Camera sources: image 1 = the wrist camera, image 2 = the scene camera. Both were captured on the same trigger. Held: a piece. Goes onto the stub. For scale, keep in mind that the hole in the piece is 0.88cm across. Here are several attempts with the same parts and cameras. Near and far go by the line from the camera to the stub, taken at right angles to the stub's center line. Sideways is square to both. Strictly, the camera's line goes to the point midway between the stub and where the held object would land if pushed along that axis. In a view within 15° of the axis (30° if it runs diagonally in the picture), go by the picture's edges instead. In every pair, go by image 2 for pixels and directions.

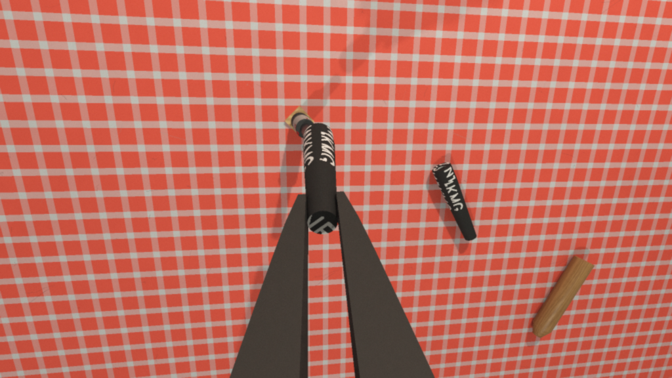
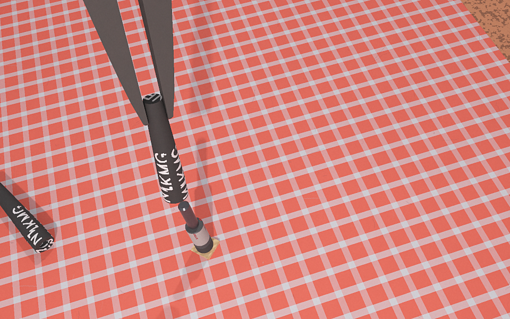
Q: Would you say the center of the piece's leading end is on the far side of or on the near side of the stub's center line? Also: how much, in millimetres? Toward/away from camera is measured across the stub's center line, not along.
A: 3.9 mm to the near side
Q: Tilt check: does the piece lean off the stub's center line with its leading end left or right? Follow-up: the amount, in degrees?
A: 11° left
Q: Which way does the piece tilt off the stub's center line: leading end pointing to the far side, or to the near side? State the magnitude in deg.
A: 11° to the near side
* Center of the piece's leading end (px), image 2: [175, 195]
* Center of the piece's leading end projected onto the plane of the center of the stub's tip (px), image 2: [183, 209]

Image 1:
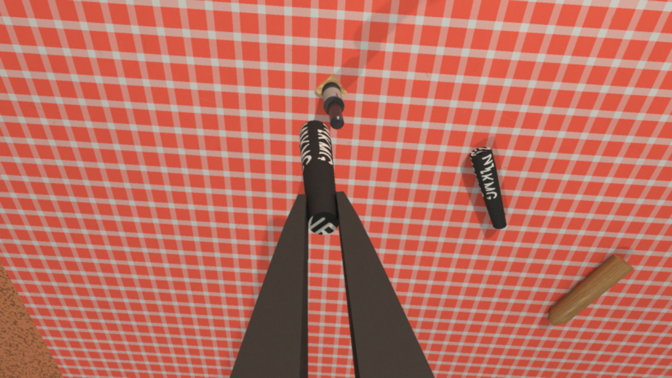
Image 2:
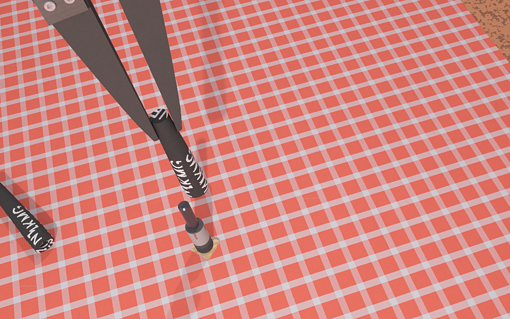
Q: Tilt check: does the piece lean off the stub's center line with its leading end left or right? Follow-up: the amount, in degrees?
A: 2° right
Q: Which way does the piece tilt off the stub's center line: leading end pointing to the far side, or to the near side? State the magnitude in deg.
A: 2° to the near side
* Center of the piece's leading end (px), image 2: [196, 187]
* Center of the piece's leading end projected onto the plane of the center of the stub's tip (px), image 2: [200, 196]
